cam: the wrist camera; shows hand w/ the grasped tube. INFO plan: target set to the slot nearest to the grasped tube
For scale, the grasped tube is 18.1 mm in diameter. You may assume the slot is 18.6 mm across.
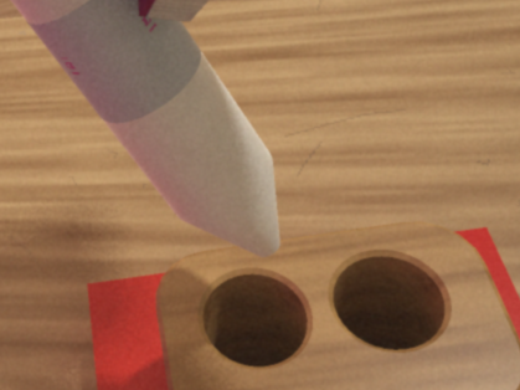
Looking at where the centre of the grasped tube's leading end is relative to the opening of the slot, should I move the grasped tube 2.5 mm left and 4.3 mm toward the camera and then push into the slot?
Not yet. Tilt the grasped tube's back end 26.0° right and 13.7° toward the camera, pivoting on its tip. Then make that move, and push it straight in.

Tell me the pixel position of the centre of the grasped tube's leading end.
(267, 246)

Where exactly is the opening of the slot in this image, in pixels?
(254, 316)

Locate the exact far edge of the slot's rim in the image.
(253, 271)

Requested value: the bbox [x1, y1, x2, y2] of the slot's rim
[202, 271, 307, 364]

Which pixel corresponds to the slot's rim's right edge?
(307, 318)

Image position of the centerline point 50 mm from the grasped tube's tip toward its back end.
(109, 27)

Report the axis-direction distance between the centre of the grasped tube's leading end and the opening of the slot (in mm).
17.8 mm

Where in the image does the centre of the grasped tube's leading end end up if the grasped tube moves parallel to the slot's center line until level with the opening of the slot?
(268, 296)
